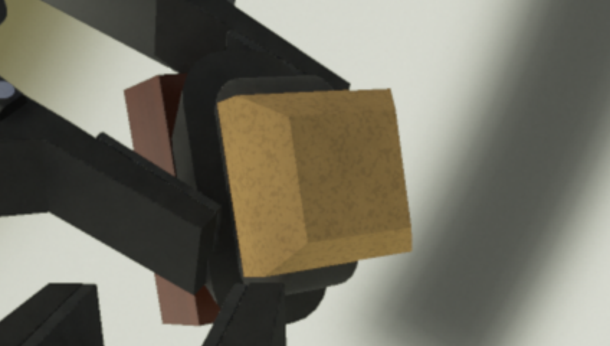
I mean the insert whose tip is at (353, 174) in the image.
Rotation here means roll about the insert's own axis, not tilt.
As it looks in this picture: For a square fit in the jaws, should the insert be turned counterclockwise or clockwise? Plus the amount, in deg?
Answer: counterclockwise, 31.7 degrees
